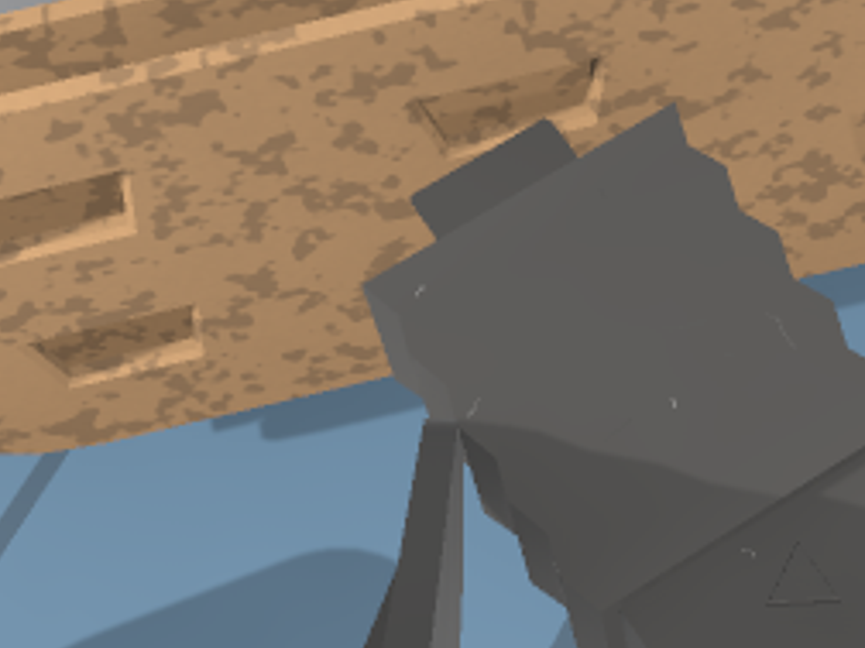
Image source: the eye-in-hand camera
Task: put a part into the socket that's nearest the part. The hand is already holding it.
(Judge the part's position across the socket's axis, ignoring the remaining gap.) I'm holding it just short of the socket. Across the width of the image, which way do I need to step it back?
To the right.
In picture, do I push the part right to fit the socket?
Yes
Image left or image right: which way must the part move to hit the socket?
Image right
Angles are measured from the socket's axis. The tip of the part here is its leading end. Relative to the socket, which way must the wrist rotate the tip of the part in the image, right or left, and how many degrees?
Right, 20.3 degrees
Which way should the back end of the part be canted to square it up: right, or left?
It should be canted left.
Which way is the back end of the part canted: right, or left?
It's canted right.
